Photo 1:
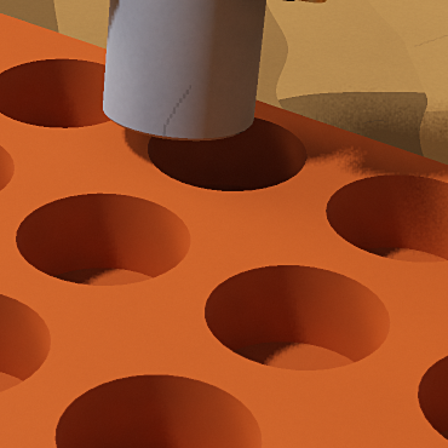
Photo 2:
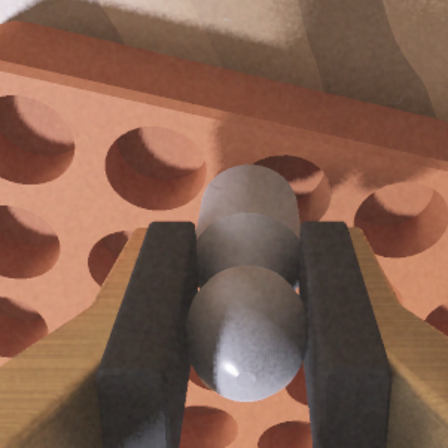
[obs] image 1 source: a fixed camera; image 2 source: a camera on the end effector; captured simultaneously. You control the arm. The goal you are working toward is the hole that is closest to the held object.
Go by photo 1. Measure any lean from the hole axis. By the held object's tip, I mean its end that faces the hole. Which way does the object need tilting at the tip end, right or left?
Right
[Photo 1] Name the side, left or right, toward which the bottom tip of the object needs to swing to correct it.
right
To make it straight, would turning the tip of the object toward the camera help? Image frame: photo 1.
No
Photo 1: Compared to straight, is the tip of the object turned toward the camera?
Yes
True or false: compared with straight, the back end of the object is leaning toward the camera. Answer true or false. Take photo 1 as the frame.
false
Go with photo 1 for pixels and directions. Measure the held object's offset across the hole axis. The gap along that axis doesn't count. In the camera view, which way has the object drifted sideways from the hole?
To the left
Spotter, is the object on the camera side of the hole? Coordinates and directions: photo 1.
No
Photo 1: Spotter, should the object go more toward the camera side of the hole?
Yes
